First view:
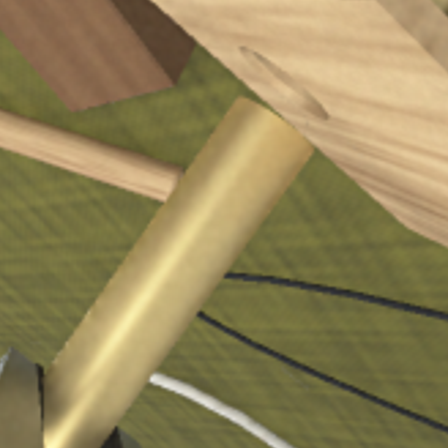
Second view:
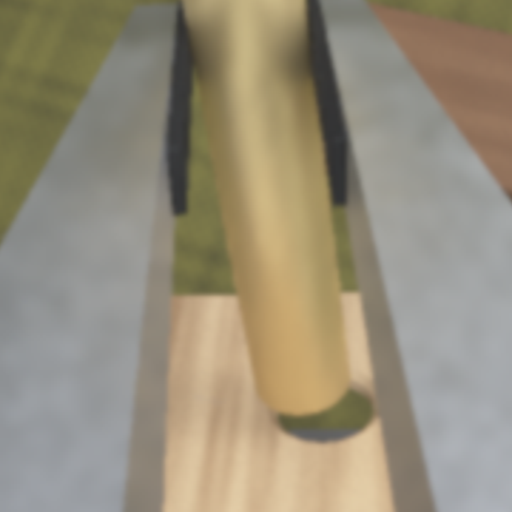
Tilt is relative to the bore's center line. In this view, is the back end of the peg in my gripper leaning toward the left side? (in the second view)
Yes
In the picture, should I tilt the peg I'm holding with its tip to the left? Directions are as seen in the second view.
Yes
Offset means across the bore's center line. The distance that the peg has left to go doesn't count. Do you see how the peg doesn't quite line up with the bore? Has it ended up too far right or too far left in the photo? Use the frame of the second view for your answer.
It's ended up too far left.
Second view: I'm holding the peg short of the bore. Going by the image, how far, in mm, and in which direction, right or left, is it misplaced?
2.8 mm, left
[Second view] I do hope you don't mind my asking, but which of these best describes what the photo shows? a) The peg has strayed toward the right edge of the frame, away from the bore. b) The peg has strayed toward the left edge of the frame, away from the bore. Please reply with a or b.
b
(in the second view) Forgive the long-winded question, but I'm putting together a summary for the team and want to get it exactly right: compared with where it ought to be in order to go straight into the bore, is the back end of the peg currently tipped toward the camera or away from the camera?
Toward
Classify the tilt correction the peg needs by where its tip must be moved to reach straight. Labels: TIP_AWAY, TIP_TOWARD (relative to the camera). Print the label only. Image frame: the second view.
TIP_TOWARD
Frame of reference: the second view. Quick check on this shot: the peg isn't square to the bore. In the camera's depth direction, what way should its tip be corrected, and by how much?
Toward the camera, 3.4°
